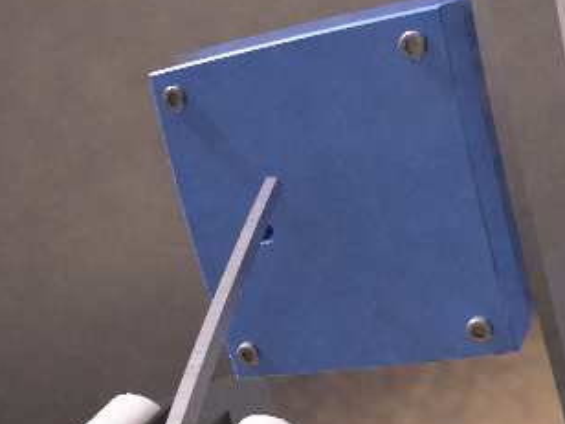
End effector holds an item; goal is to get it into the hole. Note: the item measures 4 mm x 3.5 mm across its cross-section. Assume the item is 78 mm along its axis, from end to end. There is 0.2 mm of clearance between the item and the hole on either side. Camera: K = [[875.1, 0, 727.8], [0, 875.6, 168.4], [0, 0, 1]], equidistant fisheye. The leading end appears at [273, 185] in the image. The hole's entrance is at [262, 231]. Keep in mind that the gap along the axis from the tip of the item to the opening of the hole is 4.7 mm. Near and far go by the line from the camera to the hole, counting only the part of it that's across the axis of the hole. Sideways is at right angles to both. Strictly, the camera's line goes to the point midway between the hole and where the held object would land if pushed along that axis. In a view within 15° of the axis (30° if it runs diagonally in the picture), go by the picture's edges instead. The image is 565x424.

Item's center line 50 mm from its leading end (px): [191, 392]
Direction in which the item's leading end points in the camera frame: [-0.21, -0.49, 0.85]
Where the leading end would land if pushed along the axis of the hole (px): [285, 178]
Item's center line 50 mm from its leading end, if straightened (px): [98, 298]
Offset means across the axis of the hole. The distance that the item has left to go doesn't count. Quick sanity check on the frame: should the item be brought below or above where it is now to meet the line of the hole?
Below
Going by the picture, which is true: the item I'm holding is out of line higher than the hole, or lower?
higher
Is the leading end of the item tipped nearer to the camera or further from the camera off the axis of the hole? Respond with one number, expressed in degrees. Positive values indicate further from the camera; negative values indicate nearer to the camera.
3
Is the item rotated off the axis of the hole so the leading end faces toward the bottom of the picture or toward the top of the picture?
Up
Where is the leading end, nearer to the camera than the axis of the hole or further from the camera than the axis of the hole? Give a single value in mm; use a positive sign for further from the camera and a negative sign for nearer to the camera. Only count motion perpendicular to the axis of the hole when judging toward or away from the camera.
-10.3
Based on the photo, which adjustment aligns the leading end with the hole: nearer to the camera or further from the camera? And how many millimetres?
Further, 10.3 mm
